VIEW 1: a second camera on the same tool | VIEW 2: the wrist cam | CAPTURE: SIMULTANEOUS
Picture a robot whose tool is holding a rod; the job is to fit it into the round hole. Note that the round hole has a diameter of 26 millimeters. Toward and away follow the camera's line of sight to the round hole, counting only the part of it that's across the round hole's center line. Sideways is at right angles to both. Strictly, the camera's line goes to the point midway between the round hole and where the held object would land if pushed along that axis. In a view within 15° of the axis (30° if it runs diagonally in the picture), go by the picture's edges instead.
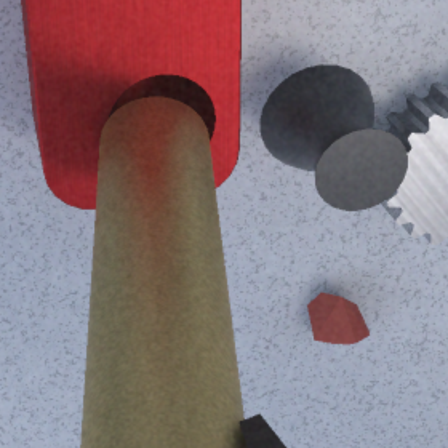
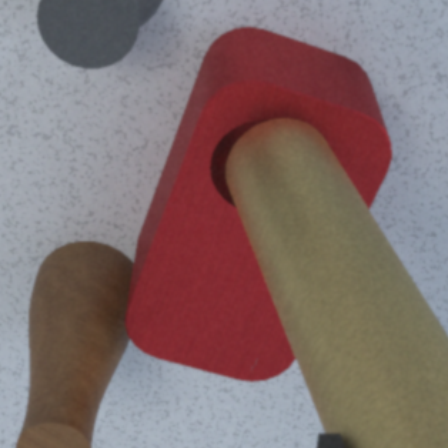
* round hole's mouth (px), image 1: [161, 125]
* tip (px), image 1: [154, 144]
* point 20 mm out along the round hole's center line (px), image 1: [179, 162]
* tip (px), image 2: [278, 167]
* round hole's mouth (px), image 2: [263, 168]
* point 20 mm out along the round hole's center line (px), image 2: [266, 211]
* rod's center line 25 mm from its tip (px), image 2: [305, 220]
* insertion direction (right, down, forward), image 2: [-0.02, -0.48, 0.88]
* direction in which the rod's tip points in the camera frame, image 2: [-0.20, -0.46, 0.87]
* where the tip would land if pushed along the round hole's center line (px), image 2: [277, 160]
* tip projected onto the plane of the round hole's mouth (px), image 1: [151, 138]
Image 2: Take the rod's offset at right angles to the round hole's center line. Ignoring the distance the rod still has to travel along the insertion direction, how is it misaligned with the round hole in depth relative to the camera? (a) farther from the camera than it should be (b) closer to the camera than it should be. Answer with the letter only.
b
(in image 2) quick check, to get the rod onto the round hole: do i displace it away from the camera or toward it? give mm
away from the camera, 2 mm
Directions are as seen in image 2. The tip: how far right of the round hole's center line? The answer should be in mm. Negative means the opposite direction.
4
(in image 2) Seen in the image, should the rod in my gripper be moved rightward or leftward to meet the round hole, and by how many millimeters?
Leftward, 4 mm
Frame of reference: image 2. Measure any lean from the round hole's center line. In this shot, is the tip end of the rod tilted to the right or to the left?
It's tilted to the left.
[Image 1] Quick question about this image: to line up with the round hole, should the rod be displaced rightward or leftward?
It should be displaced rightward.
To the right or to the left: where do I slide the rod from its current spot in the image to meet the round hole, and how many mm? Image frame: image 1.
To the right, 3 mm
